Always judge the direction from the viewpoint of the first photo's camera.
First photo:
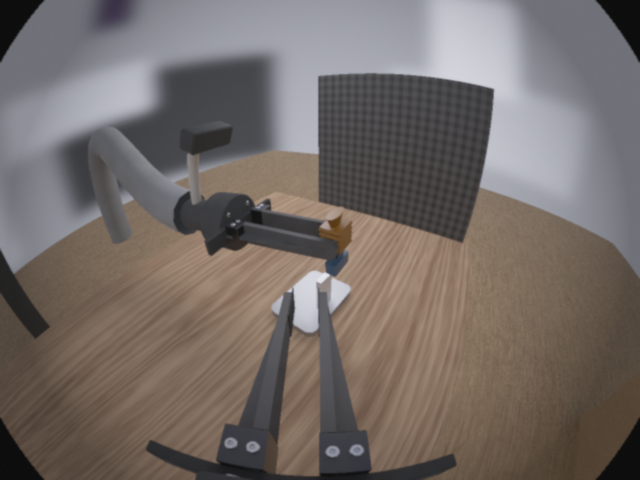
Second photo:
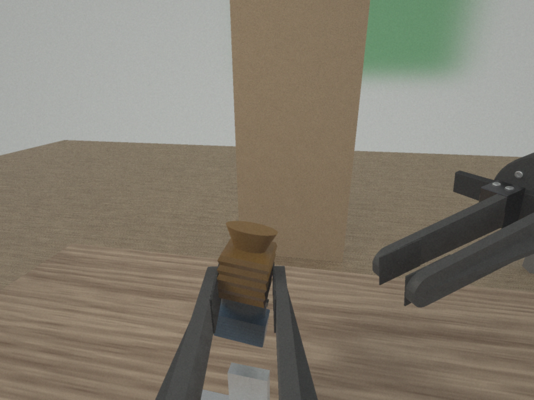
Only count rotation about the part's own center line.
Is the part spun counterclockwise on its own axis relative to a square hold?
no
